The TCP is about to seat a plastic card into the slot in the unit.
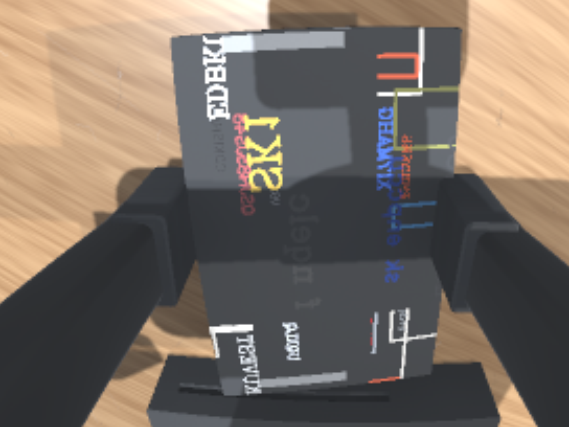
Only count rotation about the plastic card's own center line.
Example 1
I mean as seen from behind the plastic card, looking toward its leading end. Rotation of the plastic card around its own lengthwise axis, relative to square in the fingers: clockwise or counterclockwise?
counterclockwise
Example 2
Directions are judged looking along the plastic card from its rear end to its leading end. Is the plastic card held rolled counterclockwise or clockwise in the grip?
counterclockwise
